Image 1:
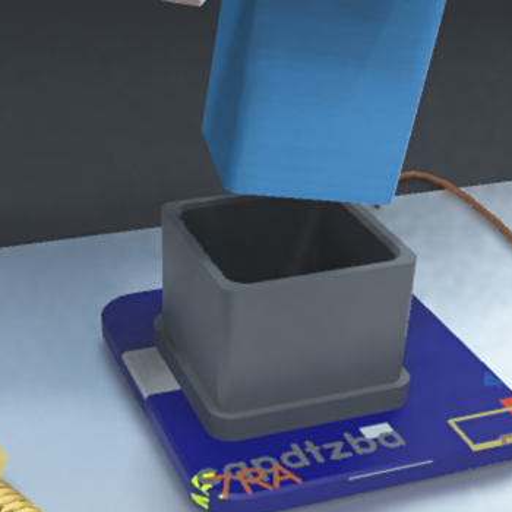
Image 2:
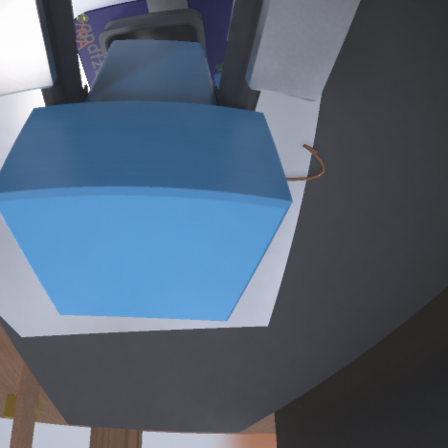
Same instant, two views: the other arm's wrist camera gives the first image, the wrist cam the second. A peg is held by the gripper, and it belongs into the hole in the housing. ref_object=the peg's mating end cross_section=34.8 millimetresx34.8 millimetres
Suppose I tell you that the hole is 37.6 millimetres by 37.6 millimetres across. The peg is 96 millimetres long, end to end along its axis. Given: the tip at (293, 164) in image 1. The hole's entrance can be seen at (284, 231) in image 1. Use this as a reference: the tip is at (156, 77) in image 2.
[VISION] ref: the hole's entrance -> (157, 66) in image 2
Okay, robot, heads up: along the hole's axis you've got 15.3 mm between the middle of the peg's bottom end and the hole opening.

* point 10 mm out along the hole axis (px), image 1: (287, 187)
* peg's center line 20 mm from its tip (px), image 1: (313, 68)
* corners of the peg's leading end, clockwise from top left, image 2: (110, 40), (204, 43), (195, 113), (115, 110)
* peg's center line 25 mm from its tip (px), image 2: (153, 104)
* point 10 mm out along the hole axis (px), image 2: (157, 71)
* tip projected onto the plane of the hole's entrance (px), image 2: (157, 68)
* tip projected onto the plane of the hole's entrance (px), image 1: (288, 231)
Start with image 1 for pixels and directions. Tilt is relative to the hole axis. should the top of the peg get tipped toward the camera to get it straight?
yes
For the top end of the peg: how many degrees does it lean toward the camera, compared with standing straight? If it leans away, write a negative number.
-2°
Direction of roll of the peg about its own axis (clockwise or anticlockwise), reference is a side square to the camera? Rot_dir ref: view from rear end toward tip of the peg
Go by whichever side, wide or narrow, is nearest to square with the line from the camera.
anticlockwise
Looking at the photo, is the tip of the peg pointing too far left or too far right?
It's pointing too far left.
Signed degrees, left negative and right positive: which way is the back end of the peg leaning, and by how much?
+8°
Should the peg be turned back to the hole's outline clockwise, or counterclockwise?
counterclockwise
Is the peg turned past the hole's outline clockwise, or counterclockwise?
clockwise
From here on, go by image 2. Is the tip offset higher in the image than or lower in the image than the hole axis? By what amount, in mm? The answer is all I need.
1.0 mm lower
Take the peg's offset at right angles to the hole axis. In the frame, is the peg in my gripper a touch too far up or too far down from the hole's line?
down
